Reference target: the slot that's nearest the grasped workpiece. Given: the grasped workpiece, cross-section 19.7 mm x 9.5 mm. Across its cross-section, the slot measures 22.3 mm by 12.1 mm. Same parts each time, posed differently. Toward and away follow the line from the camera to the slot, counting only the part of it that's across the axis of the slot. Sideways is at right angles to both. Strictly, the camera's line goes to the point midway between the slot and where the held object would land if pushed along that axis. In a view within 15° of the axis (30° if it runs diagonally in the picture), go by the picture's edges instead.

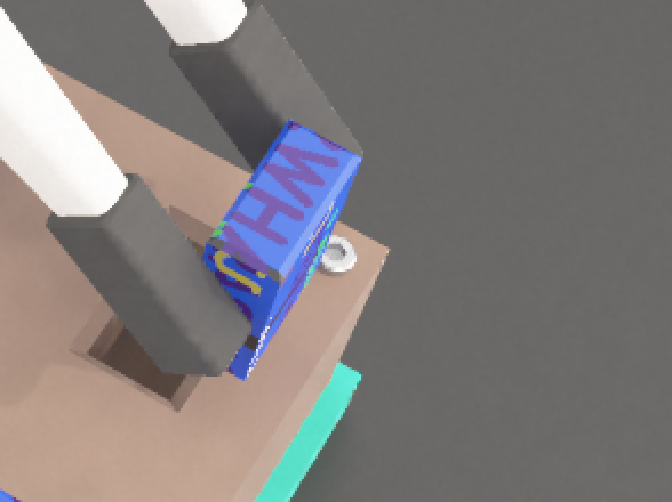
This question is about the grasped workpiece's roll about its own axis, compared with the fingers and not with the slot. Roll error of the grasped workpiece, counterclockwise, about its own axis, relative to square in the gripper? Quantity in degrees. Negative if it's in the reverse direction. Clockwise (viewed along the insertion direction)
0

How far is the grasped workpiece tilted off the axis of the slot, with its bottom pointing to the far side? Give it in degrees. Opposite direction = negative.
3

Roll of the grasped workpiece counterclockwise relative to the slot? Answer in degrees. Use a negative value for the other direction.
0

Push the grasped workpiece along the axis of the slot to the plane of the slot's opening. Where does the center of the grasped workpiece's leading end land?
[240, 325]

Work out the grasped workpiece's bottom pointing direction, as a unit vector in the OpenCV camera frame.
[0.00, 0.46, 0.89]

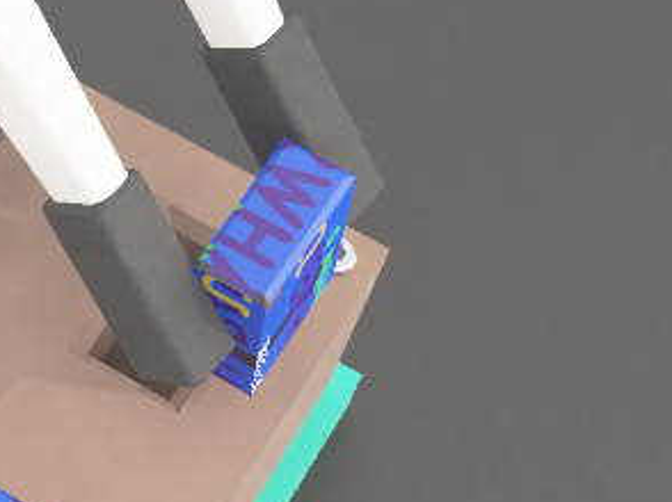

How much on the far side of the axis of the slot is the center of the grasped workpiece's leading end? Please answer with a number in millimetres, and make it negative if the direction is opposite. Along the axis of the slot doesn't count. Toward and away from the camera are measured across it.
-1

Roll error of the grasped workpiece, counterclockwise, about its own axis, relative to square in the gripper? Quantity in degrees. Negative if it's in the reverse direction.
6

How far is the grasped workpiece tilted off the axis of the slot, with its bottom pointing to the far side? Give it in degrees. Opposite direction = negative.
7

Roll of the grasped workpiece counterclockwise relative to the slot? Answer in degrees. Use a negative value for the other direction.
-2

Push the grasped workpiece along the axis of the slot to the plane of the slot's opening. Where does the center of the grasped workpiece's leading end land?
[251, 339]

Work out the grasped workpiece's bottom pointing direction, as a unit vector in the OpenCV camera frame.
[0.09, 0.43, 0.90]
